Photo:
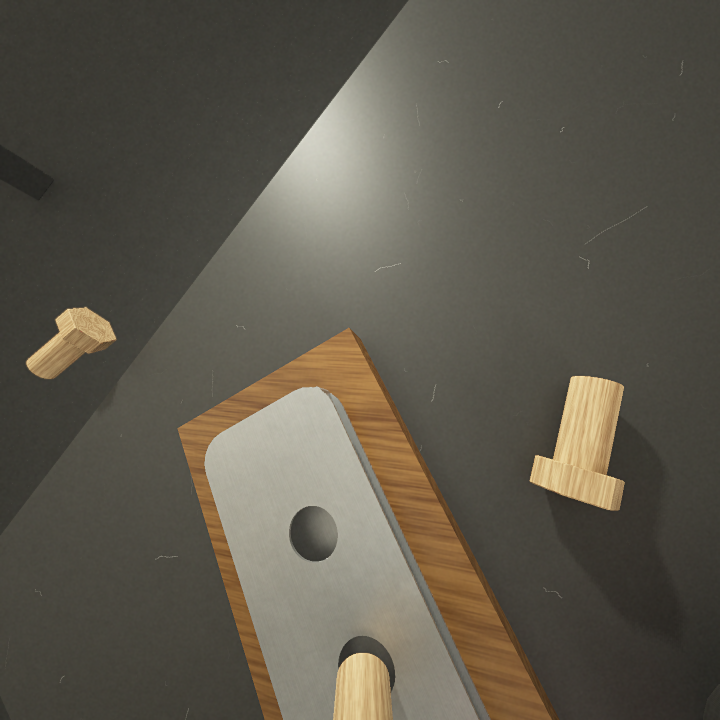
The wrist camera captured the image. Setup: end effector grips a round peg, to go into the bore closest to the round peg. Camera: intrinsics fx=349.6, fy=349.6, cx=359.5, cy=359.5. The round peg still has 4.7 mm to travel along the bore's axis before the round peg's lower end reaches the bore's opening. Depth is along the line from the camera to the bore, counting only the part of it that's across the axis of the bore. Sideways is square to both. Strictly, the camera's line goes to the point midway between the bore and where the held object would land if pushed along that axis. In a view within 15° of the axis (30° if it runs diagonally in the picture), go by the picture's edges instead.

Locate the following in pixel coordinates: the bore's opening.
(366, 669)
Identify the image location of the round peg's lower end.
(363, 679)
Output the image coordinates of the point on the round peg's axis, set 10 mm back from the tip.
(363, 704)
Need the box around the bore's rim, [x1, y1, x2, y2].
[338, 635, 395, 705]
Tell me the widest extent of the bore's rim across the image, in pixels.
71
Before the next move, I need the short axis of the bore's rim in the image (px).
55
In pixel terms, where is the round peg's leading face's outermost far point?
(352, 704)
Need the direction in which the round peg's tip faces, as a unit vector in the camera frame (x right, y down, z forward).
[0.01, 0.03, 1.00]
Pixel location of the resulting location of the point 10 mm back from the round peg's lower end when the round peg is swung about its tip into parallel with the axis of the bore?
(355, 698)
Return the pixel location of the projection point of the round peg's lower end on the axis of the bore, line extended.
(362, 677)
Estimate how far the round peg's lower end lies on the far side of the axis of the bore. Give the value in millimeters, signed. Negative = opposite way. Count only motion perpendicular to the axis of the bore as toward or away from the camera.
0.6
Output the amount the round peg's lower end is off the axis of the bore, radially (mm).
0.7
